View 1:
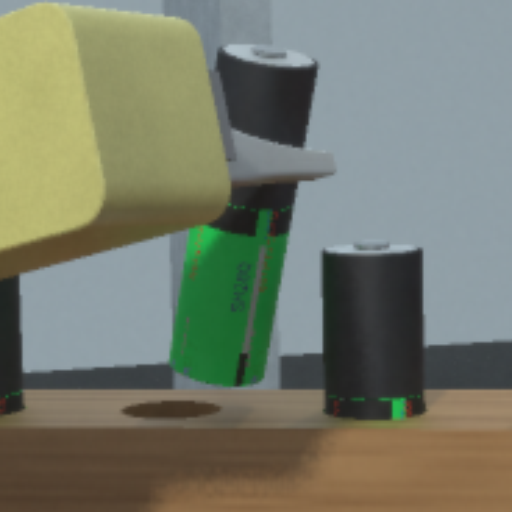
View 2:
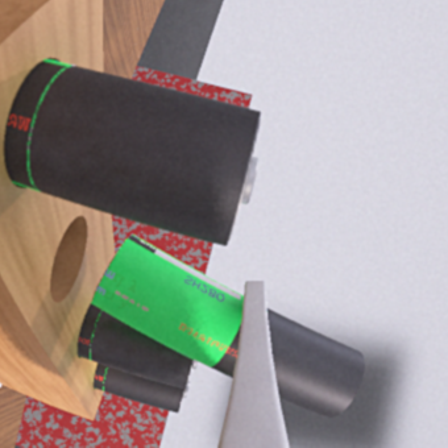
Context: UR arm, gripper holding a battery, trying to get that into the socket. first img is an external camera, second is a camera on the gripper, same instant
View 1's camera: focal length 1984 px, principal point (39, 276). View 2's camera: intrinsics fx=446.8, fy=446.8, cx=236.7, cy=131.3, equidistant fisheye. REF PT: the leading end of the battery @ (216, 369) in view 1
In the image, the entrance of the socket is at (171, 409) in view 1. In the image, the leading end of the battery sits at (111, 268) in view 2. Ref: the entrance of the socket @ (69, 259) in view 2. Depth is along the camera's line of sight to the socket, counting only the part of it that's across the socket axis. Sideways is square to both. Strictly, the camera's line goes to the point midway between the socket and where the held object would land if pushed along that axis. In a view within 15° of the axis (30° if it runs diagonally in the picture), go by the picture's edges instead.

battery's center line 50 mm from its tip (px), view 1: (253, 148)
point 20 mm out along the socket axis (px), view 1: (168, 317)
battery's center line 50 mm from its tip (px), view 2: (280, 357)
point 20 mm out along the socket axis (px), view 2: (150, 284)
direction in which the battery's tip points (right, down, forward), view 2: [-0.87, -0.49, 0.01]
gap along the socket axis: 8 mm
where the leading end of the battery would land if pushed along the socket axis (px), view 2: (83, 259)
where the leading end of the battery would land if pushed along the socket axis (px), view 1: (217, 405)
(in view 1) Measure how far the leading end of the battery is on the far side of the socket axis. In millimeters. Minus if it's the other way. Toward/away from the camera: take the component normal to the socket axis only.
4
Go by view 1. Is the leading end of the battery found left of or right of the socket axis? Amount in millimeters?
right, 10 mm
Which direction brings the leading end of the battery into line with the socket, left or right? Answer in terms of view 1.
left
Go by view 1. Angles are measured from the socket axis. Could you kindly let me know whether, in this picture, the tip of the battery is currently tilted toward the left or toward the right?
The tip is tilted toward the left.
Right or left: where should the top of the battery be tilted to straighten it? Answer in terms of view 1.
left
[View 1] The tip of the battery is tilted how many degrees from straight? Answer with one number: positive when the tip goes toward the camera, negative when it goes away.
-11°
